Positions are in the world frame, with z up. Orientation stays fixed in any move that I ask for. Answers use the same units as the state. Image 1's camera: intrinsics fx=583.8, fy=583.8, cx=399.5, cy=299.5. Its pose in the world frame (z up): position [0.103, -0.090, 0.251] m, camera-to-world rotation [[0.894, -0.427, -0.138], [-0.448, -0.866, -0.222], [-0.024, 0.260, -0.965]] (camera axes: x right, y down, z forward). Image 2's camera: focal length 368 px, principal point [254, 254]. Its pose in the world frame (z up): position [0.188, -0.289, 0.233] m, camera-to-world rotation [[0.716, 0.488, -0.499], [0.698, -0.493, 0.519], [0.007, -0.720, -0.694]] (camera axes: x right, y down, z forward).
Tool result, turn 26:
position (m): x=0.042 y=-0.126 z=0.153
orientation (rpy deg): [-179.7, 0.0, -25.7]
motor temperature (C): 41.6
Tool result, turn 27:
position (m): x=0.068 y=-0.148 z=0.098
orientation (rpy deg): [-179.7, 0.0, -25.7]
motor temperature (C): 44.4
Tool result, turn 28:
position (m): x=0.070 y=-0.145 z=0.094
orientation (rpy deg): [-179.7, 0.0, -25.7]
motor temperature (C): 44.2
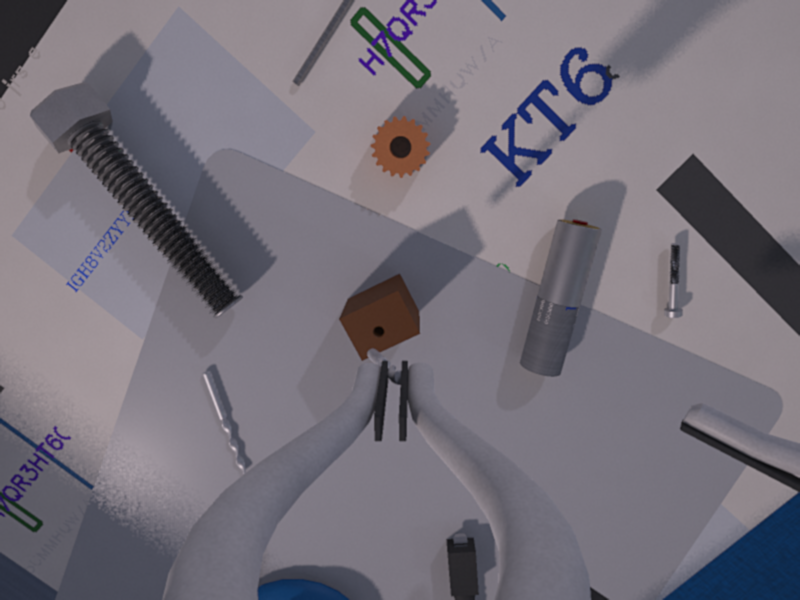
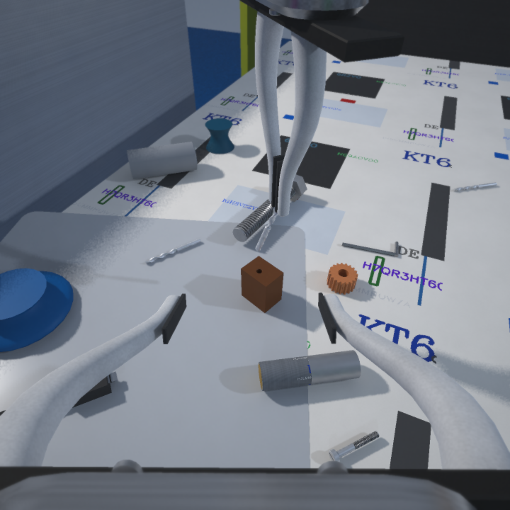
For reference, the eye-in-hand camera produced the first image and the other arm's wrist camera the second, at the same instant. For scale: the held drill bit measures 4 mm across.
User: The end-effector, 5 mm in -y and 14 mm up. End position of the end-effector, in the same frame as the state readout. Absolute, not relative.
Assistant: x=0.070 y=-0.150 z=0.108
